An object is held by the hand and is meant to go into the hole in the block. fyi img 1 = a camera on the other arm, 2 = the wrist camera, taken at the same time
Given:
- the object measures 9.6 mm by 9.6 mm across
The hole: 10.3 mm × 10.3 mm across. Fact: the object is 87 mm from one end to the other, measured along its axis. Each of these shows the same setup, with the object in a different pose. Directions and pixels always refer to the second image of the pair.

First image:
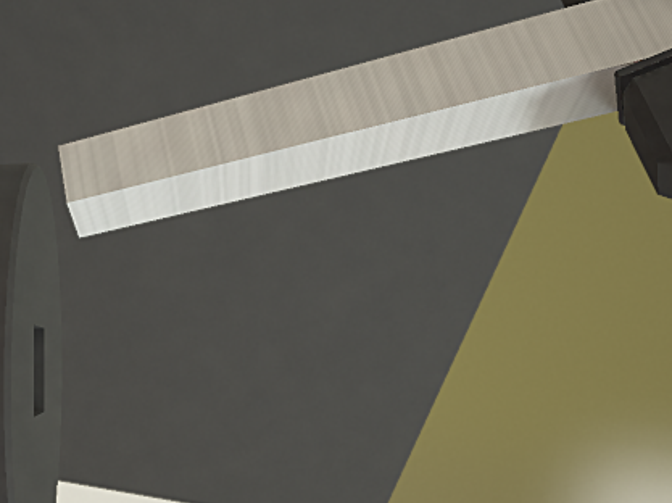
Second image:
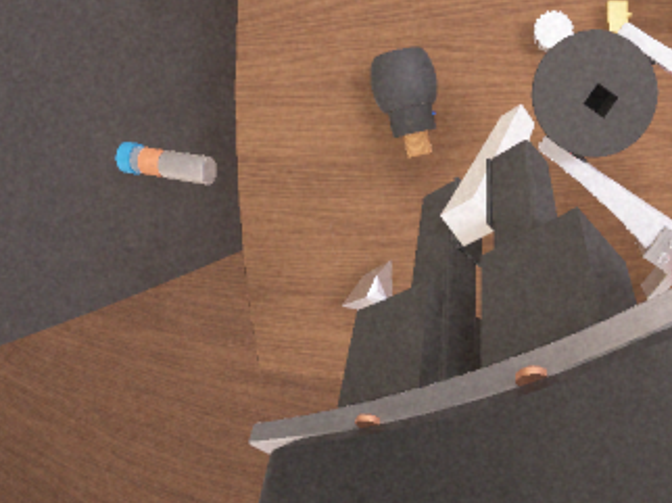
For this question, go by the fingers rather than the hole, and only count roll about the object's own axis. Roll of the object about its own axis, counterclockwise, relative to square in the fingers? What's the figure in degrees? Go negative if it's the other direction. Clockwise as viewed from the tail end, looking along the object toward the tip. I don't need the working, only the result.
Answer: 0.0

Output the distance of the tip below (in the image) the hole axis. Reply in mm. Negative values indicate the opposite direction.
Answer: 7.6

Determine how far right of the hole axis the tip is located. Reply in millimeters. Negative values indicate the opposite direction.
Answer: -32.9
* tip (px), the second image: [517, 120]
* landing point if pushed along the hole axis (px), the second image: [517, 119]
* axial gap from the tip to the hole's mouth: 1.4 mm

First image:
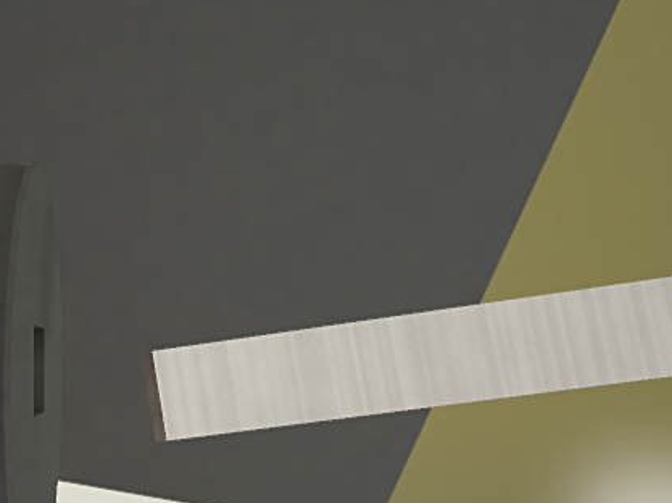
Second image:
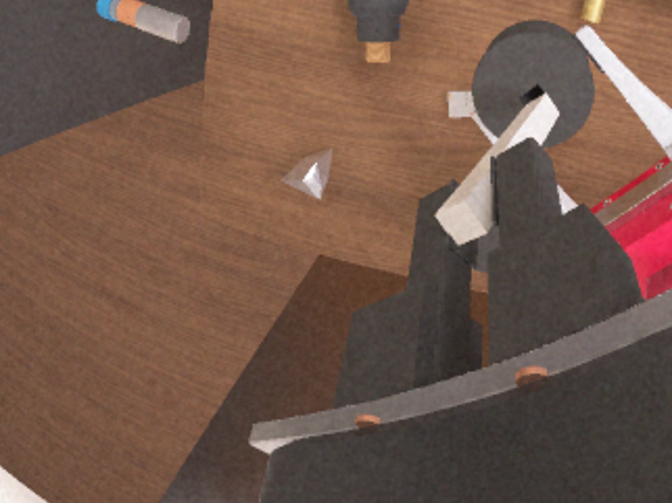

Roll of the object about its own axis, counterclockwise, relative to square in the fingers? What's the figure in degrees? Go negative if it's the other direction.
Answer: -0.5

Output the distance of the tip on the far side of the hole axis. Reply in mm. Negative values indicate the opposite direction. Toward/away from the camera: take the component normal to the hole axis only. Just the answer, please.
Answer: -1.1

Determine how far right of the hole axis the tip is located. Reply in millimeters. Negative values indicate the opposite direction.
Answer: 3.1
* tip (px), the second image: [542, 109]
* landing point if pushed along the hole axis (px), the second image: [543, 98]
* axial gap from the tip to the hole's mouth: 12.9 mm
